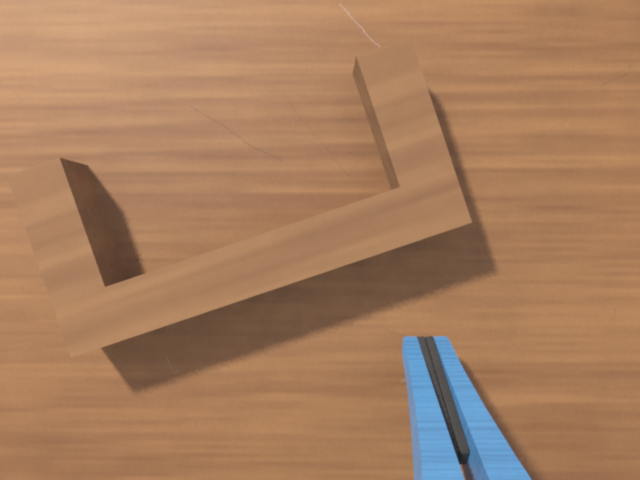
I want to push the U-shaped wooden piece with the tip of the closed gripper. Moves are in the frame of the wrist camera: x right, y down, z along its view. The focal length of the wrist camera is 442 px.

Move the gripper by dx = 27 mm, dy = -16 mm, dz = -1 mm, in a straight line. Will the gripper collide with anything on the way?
No.
